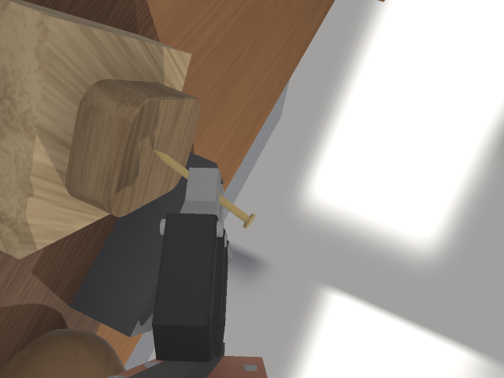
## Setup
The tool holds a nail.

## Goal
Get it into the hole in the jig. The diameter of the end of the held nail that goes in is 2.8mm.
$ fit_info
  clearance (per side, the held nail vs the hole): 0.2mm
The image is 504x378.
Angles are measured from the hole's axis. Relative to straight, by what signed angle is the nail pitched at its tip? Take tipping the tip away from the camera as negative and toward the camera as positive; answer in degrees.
+15°

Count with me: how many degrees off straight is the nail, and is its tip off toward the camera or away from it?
15 degrees, toward the camera.

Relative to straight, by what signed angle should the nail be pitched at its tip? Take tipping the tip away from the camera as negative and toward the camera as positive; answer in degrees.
-15°

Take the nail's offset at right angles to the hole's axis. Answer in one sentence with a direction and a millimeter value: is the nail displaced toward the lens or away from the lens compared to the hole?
It is displaced 5.7 mm away from the lens.

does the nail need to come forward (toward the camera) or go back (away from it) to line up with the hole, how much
forward, 5.7 mm

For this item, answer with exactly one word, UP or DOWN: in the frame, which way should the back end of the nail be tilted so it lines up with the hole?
UP

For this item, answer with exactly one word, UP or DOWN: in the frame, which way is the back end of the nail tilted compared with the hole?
DOWN

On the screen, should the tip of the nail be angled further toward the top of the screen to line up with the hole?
No

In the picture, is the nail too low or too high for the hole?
It's too low in the picture.

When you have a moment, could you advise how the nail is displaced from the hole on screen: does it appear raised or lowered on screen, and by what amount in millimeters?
Lowered, 8.7 mm
